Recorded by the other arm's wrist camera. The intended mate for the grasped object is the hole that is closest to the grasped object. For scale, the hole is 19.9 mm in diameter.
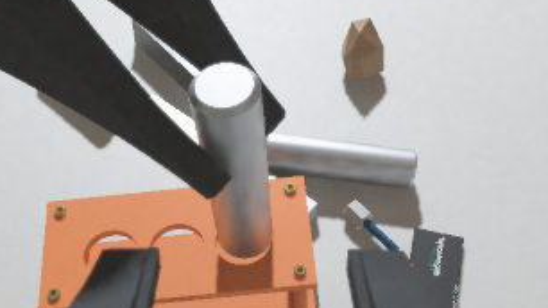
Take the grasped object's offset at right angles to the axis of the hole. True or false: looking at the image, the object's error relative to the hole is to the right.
True
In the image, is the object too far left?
No
